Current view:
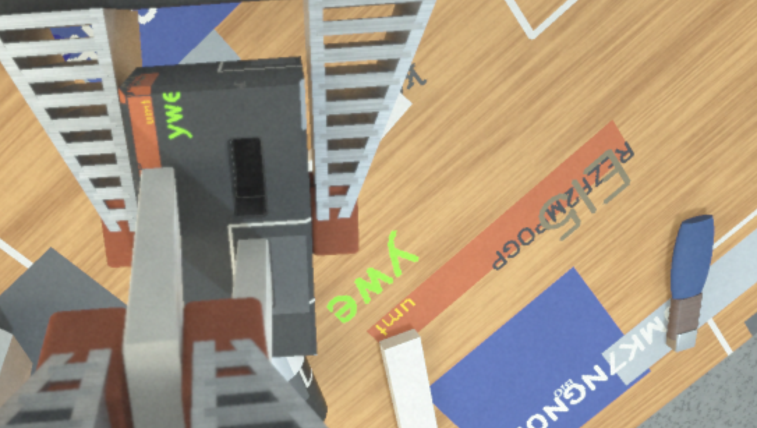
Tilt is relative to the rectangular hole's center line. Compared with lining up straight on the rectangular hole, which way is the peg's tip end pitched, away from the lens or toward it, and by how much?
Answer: Away from the lens, 3°
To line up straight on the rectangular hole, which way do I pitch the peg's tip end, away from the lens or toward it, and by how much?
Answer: Toward the lens, 3°
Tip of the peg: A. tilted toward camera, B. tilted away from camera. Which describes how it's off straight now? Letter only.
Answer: B
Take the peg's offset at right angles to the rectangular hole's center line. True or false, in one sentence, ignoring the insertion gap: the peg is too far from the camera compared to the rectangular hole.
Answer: True, it is too far from the camera.
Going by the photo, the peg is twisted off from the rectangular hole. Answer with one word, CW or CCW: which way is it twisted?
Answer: CW
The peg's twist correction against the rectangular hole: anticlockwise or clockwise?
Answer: The twist correction is anticlockwise.
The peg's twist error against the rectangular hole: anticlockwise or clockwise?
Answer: The twist error is clockwise.
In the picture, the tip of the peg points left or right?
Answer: left
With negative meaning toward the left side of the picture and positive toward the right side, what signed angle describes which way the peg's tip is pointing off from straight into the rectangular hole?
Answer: -8°
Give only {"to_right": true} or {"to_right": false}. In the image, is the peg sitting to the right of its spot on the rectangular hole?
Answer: {"to_right": false}
